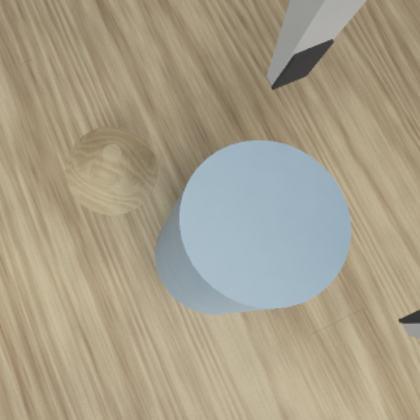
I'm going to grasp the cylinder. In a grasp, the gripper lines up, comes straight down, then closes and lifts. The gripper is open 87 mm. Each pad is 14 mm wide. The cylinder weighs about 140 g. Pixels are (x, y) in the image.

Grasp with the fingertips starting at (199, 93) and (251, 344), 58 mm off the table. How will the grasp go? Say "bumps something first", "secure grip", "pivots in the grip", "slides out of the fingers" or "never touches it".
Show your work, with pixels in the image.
Way in: clear.
The fingers overlap it by 20 mm from their tips.
Width at the pads: 50 mm
Once gripped, the pads press on it head-on.
Weight: about 140 g
Center of mass: (233, 241), 6 mm horizontally from the middle of where it's gripped
The pads can hold that.
Answer: secure grip
